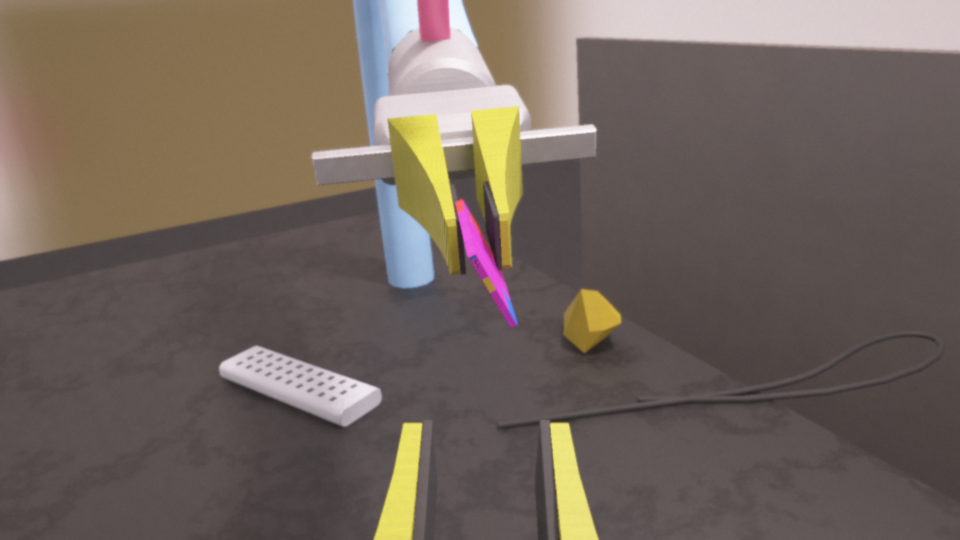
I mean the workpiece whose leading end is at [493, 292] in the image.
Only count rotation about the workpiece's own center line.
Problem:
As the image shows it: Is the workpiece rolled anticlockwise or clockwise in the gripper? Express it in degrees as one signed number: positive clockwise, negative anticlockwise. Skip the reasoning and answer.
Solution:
-23
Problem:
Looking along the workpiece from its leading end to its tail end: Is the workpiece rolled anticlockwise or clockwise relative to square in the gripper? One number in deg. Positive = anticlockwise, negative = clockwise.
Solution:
23
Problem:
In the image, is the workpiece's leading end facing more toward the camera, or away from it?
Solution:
Toward
